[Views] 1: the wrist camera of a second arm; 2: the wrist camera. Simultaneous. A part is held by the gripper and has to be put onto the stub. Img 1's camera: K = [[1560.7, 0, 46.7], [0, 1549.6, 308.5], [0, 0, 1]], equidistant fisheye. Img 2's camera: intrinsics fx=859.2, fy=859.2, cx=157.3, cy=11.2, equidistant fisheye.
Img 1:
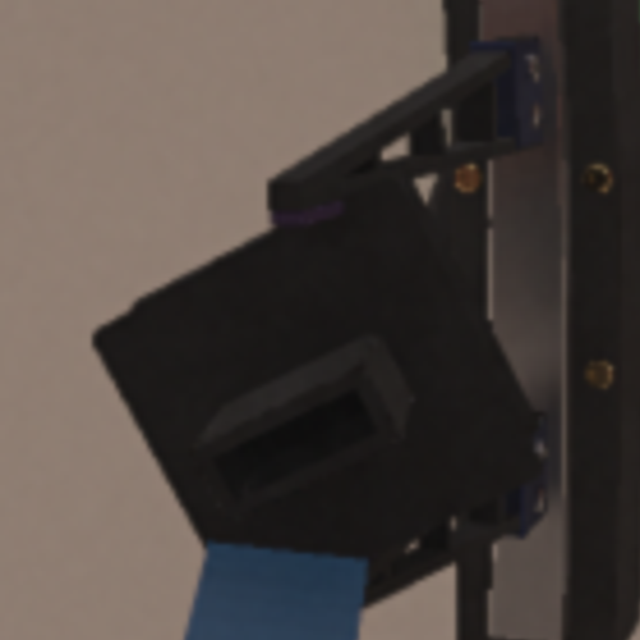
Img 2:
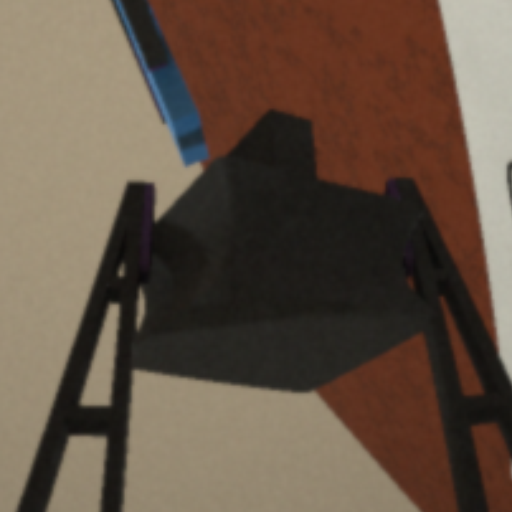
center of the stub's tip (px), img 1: (286, 569)
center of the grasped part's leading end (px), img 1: (294, 445)
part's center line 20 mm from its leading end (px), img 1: (315, 403)
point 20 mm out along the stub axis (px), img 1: (305, 463)
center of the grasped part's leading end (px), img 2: (263, 143)
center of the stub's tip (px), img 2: (191, 140)
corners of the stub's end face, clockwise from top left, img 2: (171, 121), (197, 111), (209, 158), (185, 167)
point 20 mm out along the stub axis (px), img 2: (229, 228)
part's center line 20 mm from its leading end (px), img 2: (267, 237)
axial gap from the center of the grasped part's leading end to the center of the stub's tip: 6 mm
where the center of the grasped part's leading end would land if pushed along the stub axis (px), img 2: (251, 118)
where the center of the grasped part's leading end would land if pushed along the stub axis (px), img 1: (288, 478)

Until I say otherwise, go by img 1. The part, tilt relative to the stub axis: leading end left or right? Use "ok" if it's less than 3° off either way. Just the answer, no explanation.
left

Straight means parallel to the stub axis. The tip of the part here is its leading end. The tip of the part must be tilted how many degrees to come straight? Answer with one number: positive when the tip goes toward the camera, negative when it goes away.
-20°

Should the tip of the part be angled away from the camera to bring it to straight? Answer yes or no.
yes

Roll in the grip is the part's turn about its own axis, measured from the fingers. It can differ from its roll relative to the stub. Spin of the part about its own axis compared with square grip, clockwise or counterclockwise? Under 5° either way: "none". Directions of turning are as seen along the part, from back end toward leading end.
clockwise

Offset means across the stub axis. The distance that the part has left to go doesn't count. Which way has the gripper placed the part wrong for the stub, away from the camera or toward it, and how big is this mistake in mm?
Toward the camera, 12 mm.

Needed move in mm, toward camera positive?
-12 mm

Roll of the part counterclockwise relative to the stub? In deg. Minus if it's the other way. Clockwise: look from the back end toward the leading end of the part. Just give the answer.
-34

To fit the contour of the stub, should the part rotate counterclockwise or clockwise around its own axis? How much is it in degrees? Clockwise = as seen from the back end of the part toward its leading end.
34° counterclockwise
